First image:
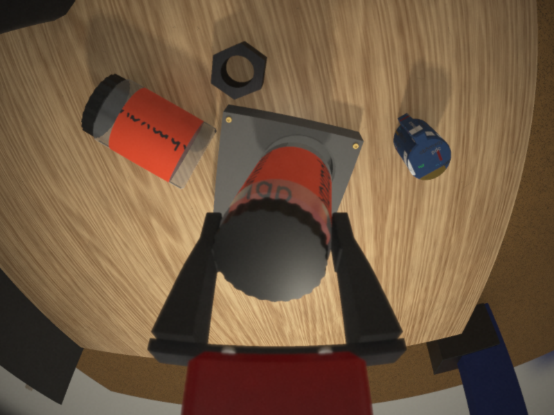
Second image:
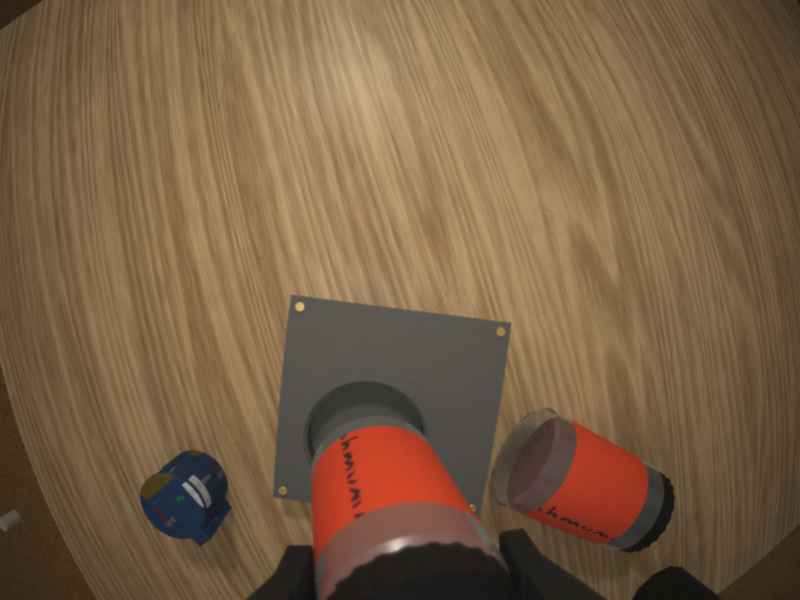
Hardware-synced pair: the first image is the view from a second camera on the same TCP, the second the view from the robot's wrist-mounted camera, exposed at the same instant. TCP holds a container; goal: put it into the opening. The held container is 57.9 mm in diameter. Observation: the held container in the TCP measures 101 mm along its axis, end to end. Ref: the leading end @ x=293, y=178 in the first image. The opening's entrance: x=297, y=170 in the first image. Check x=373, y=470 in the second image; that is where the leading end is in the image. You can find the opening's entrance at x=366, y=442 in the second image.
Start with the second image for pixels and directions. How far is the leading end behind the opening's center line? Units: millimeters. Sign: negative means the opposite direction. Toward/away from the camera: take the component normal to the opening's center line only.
6.2

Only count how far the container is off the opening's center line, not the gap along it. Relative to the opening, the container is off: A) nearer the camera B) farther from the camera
B

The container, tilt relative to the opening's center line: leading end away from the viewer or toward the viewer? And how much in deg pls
7.7 degrees toward

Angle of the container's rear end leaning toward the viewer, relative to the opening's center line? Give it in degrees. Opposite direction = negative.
-7.7

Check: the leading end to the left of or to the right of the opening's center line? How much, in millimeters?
3.4 mm right

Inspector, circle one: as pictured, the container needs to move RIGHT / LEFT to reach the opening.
Left

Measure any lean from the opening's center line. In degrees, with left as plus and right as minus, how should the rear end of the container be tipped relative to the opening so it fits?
+7.1°

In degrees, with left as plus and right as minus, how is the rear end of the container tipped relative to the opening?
-7.1°
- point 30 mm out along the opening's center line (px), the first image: x=297, y=189
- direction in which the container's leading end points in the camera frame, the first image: [0.17, -0.47, 0.87]
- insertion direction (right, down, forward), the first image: [0.05, -0.60, 0.80]
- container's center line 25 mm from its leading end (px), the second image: x=382, y=499
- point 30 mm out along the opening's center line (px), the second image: x=365, y=463
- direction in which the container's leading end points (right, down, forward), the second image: [-0.20, -0.11, 0.97]
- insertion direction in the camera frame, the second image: [-0.08, 0.02, 1.00]
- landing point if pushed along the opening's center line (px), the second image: x=372, y=453
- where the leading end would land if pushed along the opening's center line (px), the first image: x=293, y=163

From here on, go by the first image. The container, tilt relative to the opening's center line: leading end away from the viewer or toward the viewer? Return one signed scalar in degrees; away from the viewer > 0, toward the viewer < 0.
8.3
